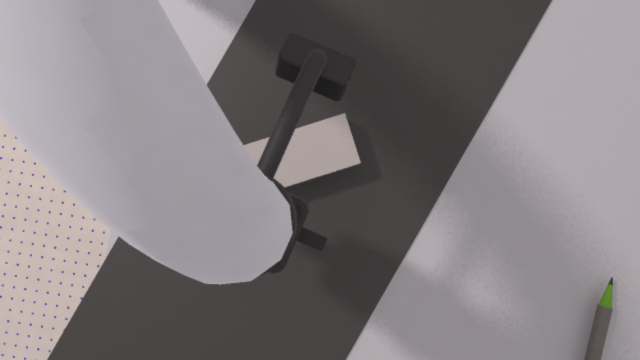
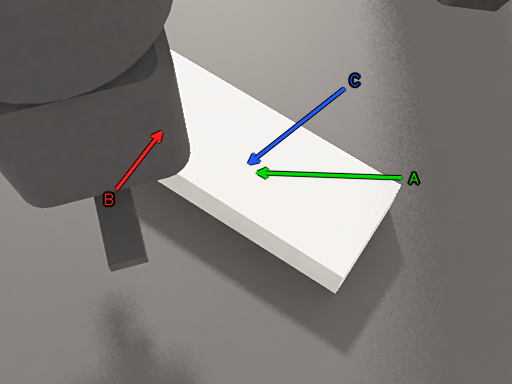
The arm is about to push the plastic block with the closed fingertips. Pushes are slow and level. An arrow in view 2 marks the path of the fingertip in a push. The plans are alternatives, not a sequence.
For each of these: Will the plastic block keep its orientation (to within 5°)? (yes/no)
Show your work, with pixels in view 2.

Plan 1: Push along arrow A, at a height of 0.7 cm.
Center of mass: (242, 164)
Path: (400, 177) to (258, 172)
The line of the push goes through the center of mass.
The fingertip meets that side 59° from head-on, so it slides along it, and the force ends up left of the center of mass.
That turns it clockwise.
Answer: no

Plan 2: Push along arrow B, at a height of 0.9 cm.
Center of mass: (242, 164)
Path: (117, 188) to (160, 132)
Looking along the push, its line passes 4.7 cm left of the center of mass.
Pushing on the left turns it clockwise.
Answer: no
